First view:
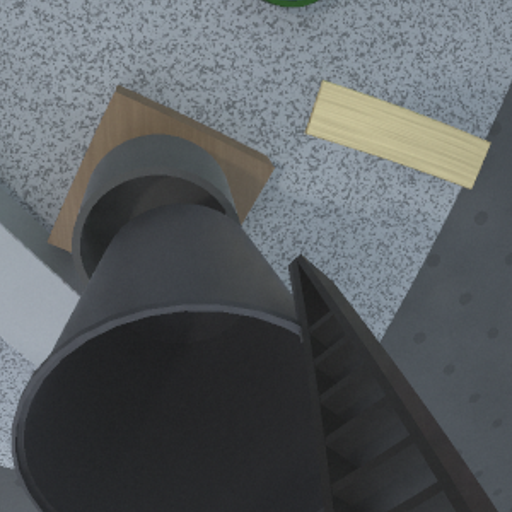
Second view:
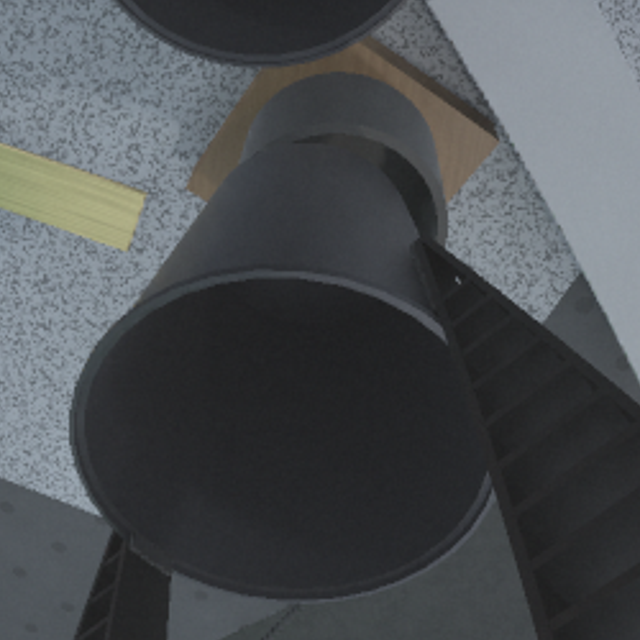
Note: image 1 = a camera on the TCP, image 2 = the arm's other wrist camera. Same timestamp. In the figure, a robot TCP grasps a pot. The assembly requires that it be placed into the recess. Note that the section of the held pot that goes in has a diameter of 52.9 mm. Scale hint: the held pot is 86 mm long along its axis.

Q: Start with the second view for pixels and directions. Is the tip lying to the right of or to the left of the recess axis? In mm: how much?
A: Left, 7.4 mm
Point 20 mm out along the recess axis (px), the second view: (335, 262)
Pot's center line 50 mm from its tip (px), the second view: (296, 349)
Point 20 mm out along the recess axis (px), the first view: (157, 275)
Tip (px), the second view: (308, 238)
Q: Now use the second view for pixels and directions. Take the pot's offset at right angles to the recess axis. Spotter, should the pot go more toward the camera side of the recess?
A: No
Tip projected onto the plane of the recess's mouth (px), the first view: (179, 257)
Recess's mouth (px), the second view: (337, 226)
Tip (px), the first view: (181, 278)
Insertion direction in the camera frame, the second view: [0.07, -0.62, 0.78]
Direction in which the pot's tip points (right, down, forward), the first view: [-0.03, -0.54, 0.84]
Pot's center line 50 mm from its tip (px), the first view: (187, 366)
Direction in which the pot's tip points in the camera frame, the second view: [0.07, -0.62, 0.78]
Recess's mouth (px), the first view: (157, 249)
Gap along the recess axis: 15.4 mm
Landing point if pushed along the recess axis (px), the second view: (310, 211)
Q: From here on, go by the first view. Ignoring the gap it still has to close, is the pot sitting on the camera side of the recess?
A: No
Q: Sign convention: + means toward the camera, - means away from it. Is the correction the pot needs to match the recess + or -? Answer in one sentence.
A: The correction is +.
